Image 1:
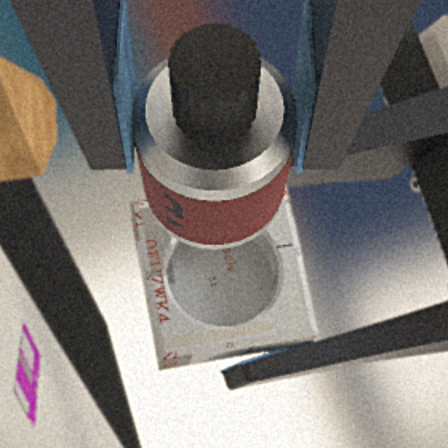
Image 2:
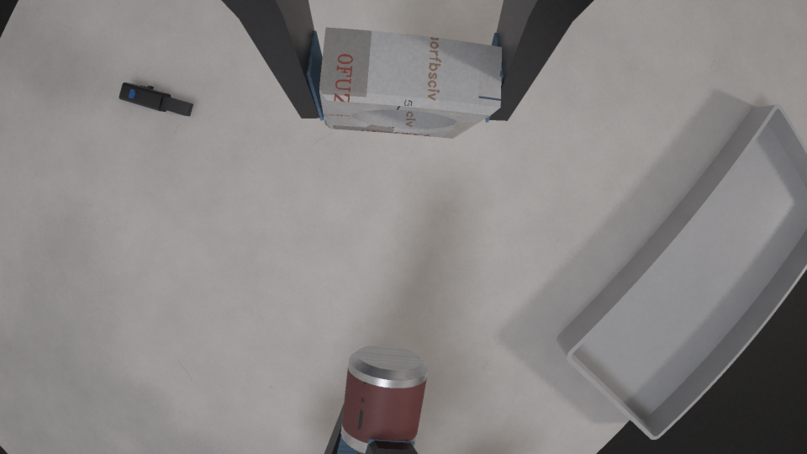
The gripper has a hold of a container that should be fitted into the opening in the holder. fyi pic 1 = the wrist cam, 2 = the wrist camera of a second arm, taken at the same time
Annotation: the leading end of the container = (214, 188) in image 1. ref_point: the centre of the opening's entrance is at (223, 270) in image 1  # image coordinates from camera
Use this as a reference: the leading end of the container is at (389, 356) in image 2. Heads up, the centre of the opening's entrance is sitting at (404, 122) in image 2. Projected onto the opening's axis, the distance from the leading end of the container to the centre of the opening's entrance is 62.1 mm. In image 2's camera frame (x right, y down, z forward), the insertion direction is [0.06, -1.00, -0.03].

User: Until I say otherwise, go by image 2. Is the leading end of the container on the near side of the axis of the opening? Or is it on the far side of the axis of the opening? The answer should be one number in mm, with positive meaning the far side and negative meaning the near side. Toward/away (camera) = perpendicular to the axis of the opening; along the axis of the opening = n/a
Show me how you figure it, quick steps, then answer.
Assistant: Image 2: leading end at (389, 356), opening at (404, 122)
Image 1: leading end at (214, 188), opening at (223, 270)
Let g be the gap along the axis, d the offset away from image 2's camera, and s the offset to the right in image 2
s ≈ -0.1 mm
In image 2 it looks 62.4 mm out along the axis: 0.98 g + 0.2 d = 62.4
In image 1 it looks -6.0 mm across the axis (right is positive): -0.78 d + 0.62 s = -6.0
Solving: g = 62.1 mm, d = 7.6 mm
=> +7.6
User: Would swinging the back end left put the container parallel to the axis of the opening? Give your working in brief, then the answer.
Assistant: Leading end at (389, 356)
20 mm back along its center line: (380, 419)
If it were straight, that would be at (385, 421)
The difference has a component of 5.2 px left
At about 3.49 px/mm, that's 5.2 / 3.49 = 1.5 mm
Its back end leans asin(1.5 / 20) = 4° that way, so its leading end points right
=> No
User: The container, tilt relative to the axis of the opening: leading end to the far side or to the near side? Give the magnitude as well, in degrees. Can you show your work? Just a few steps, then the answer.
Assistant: Leading end at (389, 356)
20 mm back along its center line: (380, 419)
If it were straight, that would be at (385, 421)
The difference has a component of 1.9 px to the far side
At about 1.49 px/mm, that's 1.9 / 1.49 = 1.3 mm
Its back end leans asin(1.3 / 20) = 4° that way, so its leading end points to the near side
=> Near side, 4°
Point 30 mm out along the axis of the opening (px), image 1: (237, 233)
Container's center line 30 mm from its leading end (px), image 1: (214, 100)
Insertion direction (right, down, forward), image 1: [-0.11, 0.10, 0.99]
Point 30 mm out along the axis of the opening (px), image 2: (396, 242)
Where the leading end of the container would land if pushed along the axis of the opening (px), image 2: (403, 128)
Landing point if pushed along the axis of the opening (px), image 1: (191, 279)
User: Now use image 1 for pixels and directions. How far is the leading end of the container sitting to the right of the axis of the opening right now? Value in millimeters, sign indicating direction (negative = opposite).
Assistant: -7.3
